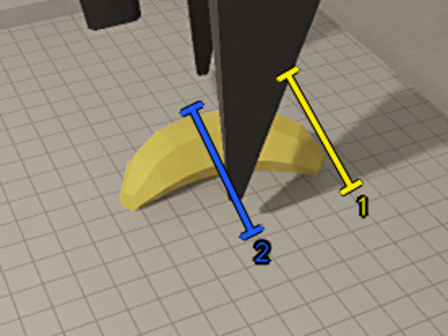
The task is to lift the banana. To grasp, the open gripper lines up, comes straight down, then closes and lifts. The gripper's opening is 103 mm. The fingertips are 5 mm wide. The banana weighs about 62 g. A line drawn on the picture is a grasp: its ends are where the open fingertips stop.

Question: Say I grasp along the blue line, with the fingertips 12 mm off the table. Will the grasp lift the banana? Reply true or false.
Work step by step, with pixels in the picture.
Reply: Open fingertips: (191, 108) and (251, 232)
Way in: clear.
The fingers overlap it by 17 mm from their tips.
Width at the pads: 34 mm
Once gripped, the pads press on it head-on.
Weight: about 62 g
Center of mass: (218, 150), 10 mm horizontally from the middle of where it's gripped
The pads can hold that.
Answer: true
